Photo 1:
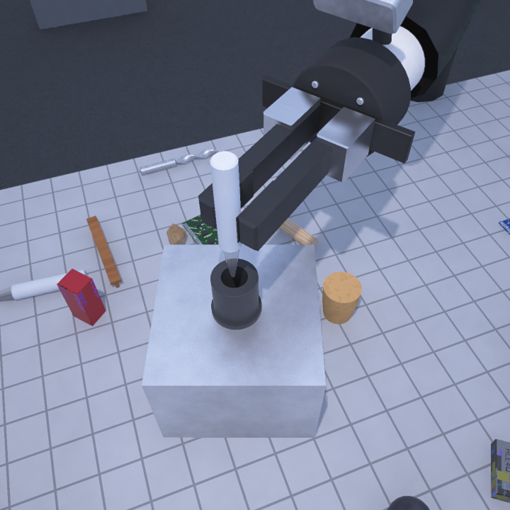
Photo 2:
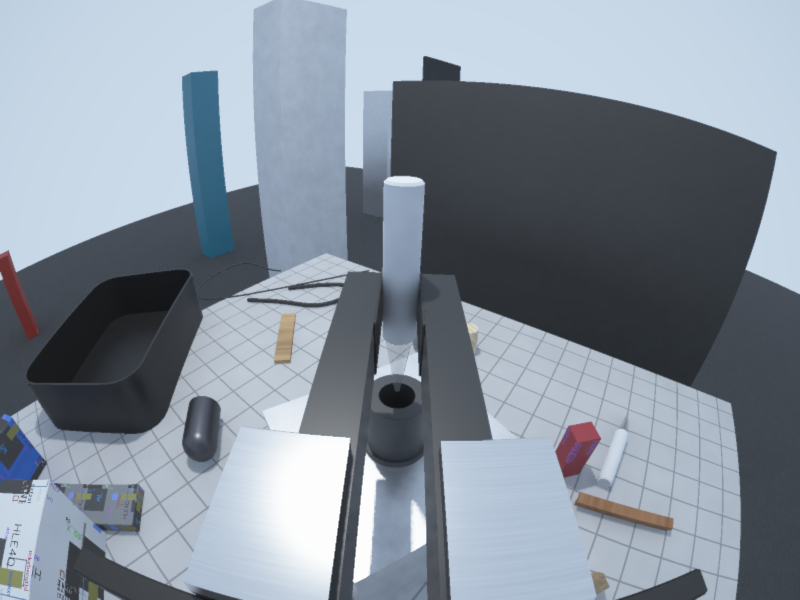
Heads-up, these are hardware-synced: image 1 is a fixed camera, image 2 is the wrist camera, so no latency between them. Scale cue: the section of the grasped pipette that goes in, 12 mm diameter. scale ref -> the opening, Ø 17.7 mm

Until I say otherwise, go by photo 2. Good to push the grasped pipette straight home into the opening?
Yes. It's lined up and straight, so guide it straight in.
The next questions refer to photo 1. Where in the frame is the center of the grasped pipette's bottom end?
(233,275)
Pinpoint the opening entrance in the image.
(234,276)
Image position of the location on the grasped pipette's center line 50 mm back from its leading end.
(229,223)
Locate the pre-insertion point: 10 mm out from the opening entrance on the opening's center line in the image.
(233,267)
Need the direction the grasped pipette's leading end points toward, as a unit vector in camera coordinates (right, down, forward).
[0.00, 0.64, 0.77]
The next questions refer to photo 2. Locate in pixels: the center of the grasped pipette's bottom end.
(397,389)
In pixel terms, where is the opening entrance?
(397,395)
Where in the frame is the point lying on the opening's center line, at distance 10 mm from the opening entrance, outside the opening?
(397,380)
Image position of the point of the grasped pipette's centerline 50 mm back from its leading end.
(400,298)
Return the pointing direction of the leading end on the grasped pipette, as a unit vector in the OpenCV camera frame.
[-0.03, 0.86, 0.50]
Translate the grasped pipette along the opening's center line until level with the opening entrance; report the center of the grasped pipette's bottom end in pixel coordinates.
(397,393)
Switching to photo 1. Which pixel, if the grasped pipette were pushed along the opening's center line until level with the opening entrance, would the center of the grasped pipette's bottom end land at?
(233,278)
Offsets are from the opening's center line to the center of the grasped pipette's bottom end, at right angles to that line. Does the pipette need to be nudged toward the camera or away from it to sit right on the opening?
Away from it
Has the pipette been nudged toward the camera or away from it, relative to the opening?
Toward it
